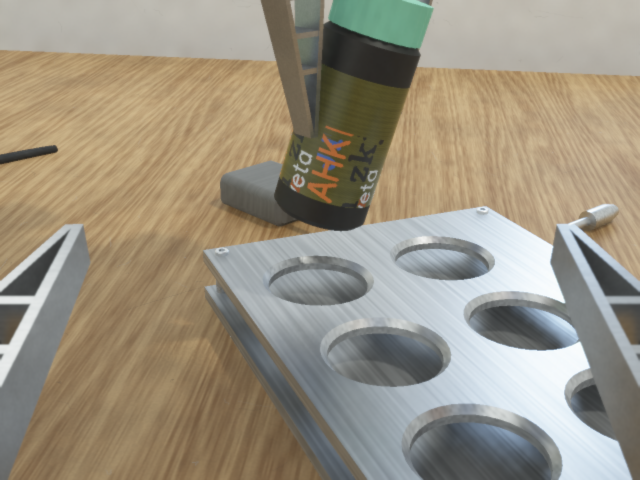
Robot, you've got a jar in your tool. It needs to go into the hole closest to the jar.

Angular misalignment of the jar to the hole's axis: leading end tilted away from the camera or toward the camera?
Toward

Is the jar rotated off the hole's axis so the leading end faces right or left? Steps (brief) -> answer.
Leading end at x=317, y=213
50 mm back along its center line: x=364, y=64
If it were straight, that would be at x=320, y=58
The difference has a component of 44.3 px right
At about 3.31 px/mm, that's 44.3 / 3.31 = 13.4 mm
Its top leans asin(13.4 / 50) = 16° that way, so its leading end points left
Answer: Left

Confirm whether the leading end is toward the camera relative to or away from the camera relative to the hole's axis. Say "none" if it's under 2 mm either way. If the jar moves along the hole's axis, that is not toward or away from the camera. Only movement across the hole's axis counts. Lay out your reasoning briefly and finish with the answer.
Leading end at x=317, y=213, hole at x=318, y=279
Gap along the axis ≈ 24.5 mm
Pushed straight in, it lands at x=316, y=280
Its miss has a component of 1.5 px toward the camera
Scale that way ≈ 1.32 px/mm
Offset = 1.5 / 1.32 = 1.1 mm
Answer: none

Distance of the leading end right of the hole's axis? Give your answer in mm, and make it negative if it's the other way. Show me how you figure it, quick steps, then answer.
Leading end at x=317, y=213, hole at x=318, y=279
Gap along the axis ≈ 24.5 mm
Pushed straight in, it lands at x=316, y=280
Its miss has a component of 1.7 px left
Scale that way ≈ 2.95 px/mm
Offset = 1.7 / 2.95 = 0.6 mm
Answer: -0.6

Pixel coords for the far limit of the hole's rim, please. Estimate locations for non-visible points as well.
x=318, y=258

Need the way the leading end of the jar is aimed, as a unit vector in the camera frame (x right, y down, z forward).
[-0.29, 0.89, 0.35]
